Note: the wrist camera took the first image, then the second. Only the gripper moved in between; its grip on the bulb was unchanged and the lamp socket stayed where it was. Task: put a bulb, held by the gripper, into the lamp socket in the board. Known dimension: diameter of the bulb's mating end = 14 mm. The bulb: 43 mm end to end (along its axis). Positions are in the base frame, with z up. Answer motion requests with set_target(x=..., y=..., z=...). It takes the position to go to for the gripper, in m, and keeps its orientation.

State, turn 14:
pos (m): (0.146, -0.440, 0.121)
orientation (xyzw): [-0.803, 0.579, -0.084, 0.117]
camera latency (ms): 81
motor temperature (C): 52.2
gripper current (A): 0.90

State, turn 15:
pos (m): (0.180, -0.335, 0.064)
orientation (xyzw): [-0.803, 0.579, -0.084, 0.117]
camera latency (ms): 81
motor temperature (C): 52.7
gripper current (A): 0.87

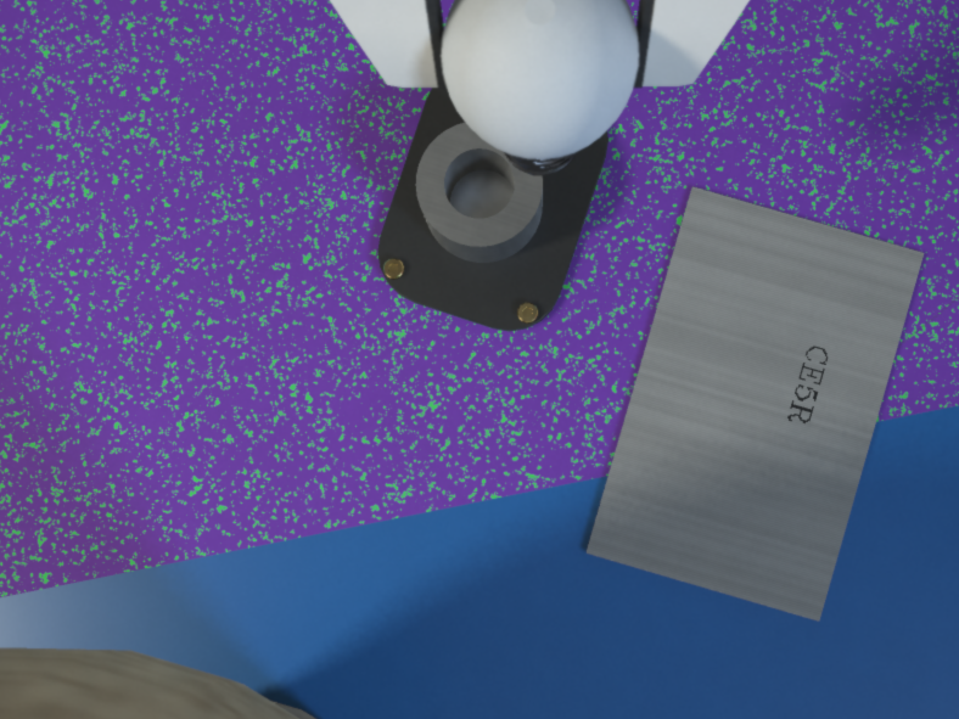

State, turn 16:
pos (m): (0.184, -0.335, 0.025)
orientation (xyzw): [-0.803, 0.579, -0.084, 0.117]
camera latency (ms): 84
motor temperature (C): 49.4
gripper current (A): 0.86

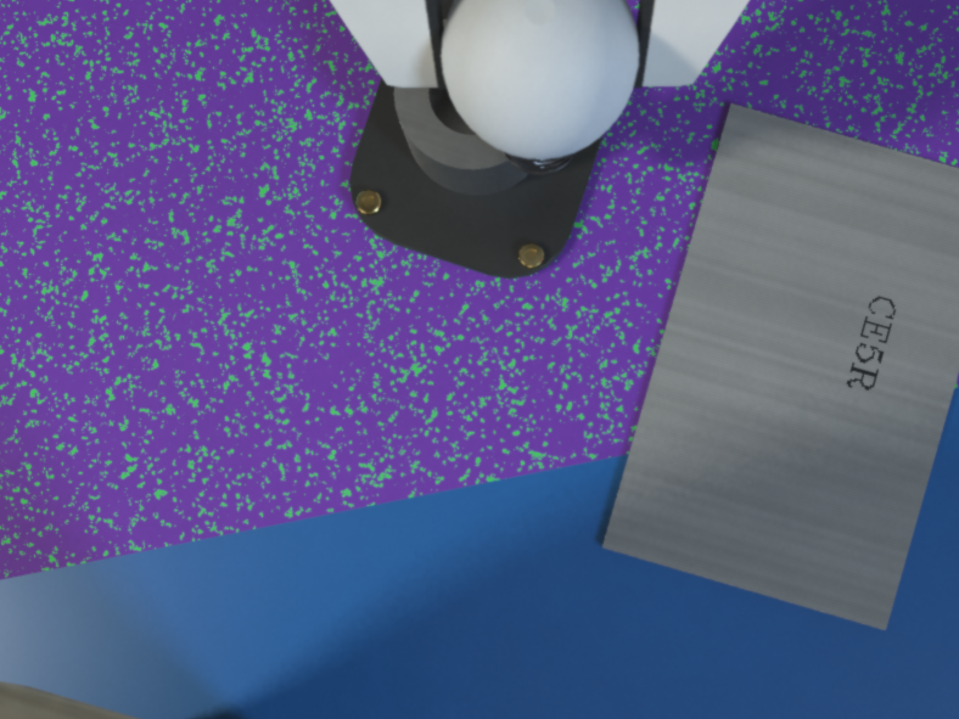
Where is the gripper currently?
(0.184, -0.335, 0.025)
